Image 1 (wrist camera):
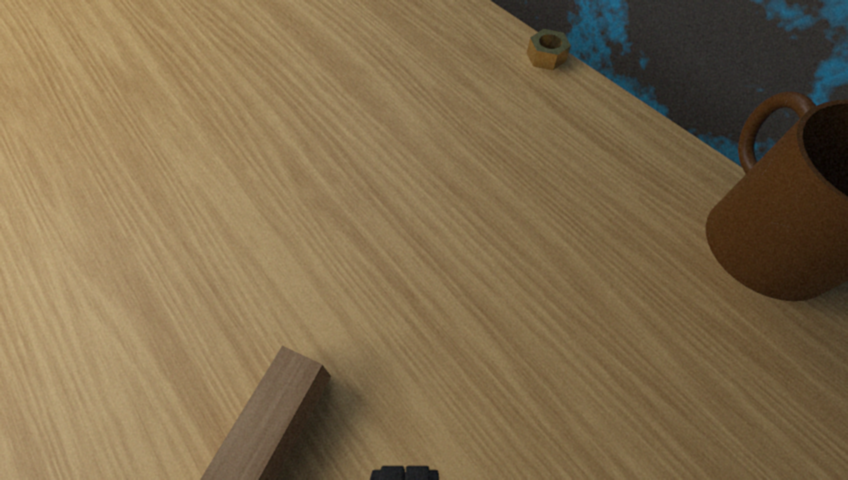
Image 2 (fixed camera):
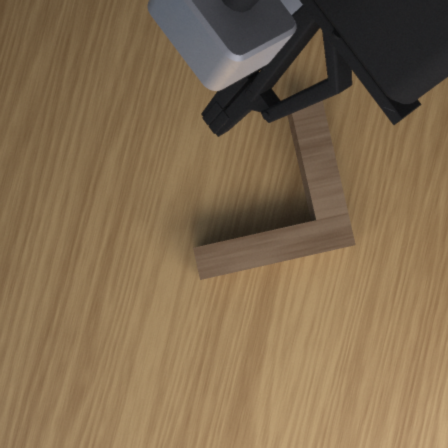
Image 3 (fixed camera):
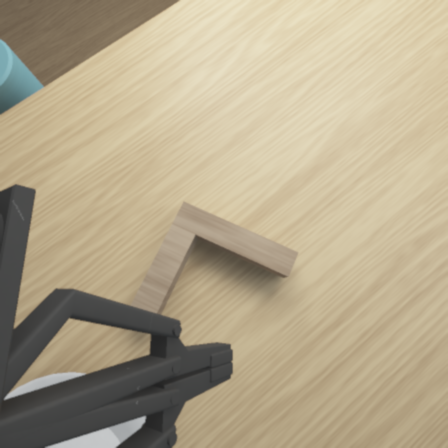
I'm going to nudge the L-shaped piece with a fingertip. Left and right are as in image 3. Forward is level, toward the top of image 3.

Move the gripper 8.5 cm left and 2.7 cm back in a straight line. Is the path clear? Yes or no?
Yes
